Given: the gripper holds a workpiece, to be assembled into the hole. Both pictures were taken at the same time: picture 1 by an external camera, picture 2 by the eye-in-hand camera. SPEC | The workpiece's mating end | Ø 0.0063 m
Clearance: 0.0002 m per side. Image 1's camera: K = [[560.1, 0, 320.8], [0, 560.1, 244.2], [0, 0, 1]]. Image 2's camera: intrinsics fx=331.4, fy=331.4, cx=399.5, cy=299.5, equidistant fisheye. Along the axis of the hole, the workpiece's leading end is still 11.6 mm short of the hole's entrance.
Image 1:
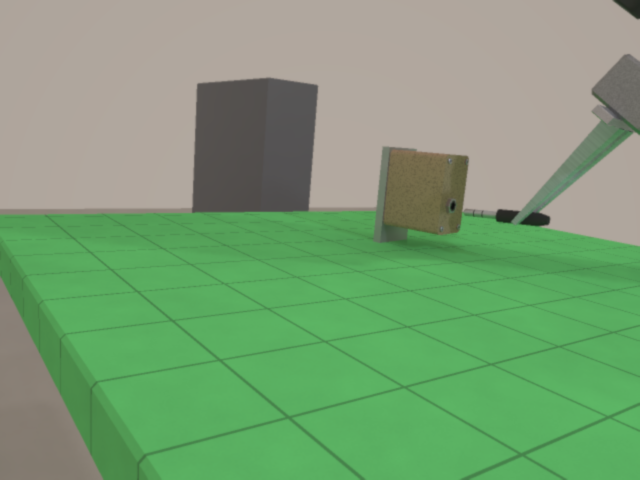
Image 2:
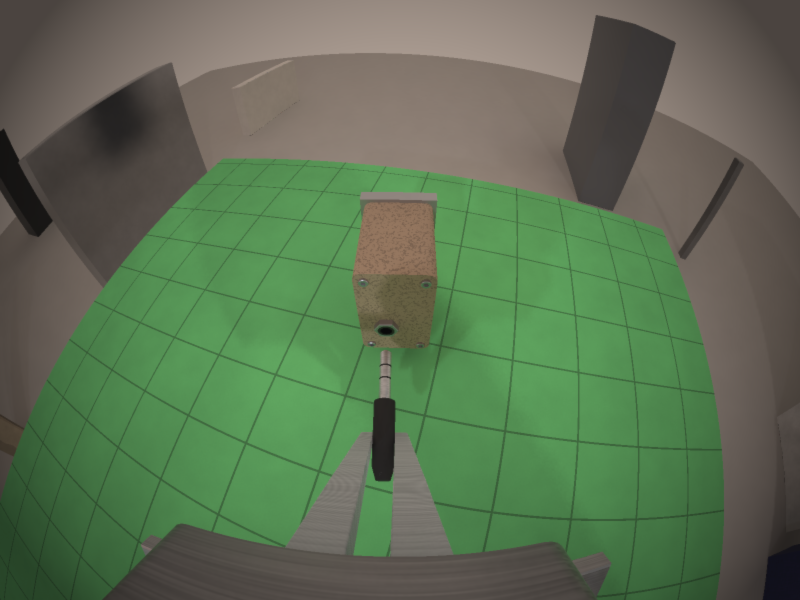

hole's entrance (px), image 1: (452, 206)
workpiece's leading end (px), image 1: (464, 212)
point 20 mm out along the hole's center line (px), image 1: (474, 209)
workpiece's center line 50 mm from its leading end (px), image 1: (522, 217)
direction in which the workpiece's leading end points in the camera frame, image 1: [-0.76, -0.13, 0.63]
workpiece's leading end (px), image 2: (385, 352)
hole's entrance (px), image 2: (386, 331)
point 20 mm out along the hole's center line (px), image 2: (384, 362)
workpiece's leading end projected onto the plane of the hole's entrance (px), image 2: (386, 334)
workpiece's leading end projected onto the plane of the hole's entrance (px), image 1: (452, 210)
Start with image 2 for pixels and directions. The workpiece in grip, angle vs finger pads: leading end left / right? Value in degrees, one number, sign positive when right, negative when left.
0
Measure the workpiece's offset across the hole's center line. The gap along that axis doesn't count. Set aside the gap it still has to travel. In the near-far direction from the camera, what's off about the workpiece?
It's too far from the camera.
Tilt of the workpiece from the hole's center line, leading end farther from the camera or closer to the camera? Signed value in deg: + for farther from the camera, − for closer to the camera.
3
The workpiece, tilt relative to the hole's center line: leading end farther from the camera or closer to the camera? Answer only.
farther
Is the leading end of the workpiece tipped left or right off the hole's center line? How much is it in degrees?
left, 1°
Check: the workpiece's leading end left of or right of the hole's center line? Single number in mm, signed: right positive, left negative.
0.6
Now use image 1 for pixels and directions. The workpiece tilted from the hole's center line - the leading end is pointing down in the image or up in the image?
down
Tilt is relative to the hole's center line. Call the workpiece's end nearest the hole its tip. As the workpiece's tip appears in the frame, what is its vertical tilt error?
Tip tilted down
